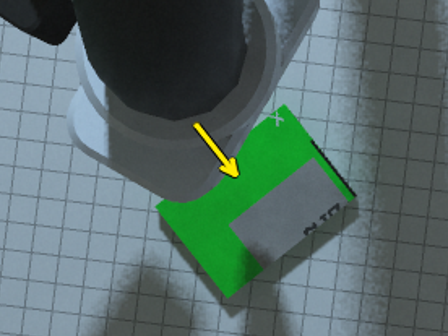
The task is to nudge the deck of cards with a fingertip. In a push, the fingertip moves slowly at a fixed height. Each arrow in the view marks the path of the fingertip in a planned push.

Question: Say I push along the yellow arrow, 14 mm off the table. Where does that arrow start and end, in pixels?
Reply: From [196, 125] to [235, 174]

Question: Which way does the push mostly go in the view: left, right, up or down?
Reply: down

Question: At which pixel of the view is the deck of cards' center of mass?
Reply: [256, 200]

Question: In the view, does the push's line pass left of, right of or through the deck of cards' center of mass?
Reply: Through it

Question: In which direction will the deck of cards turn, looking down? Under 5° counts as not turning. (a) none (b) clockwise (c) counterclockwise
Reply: a
